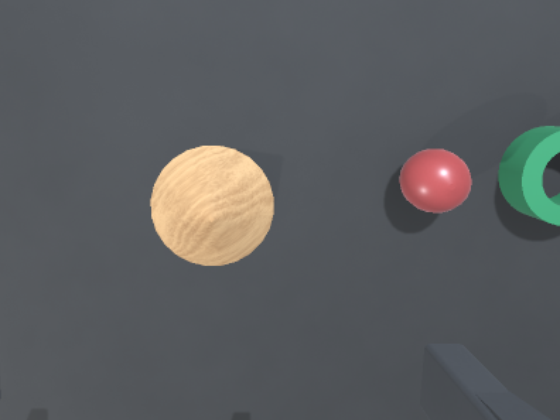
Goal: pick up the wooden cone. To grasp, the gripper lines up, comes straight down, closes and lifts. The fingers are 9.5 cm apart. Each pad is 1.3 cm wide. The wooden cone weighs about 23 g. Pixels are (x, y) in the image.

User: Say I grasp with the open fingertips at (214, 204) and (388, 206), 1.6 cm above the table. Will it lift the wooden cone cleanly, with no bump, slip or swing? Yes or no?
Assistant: No
